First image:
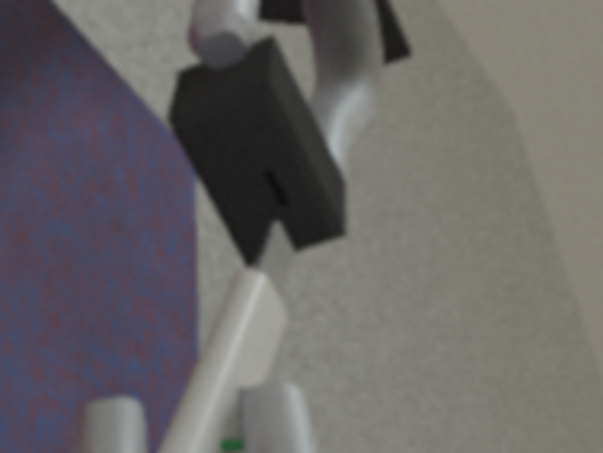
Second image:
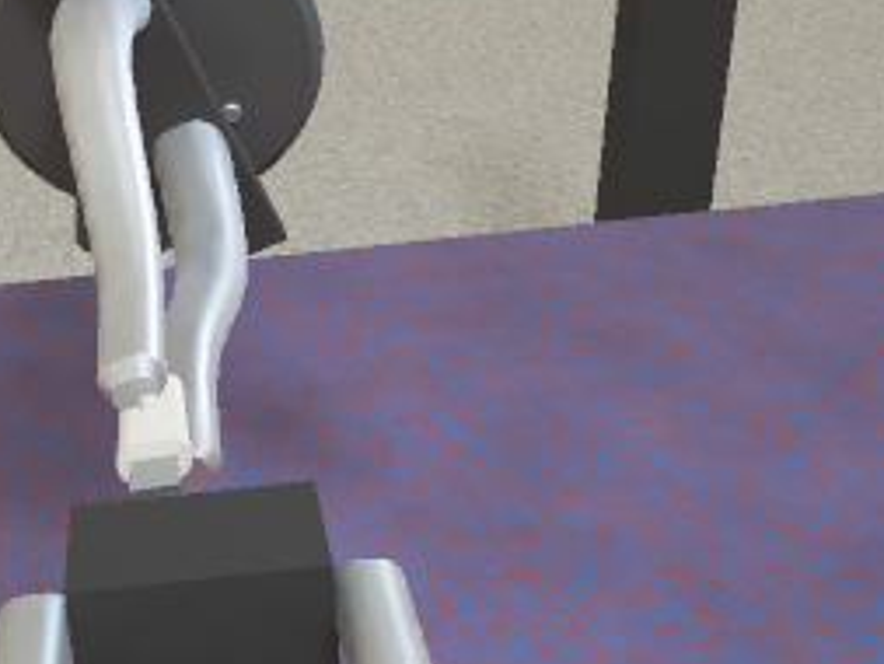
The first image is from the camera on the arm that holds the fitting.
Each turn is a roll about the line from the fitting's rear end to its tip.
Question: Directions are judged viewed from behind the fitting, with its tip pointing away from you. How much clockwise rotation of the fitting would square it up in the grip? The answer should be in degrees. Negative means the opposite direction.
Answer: 21

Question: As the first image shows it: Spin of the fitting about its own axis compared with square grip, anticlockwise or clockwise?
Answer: anticlockwise

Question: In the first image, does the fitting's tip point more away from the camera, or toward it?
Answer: away
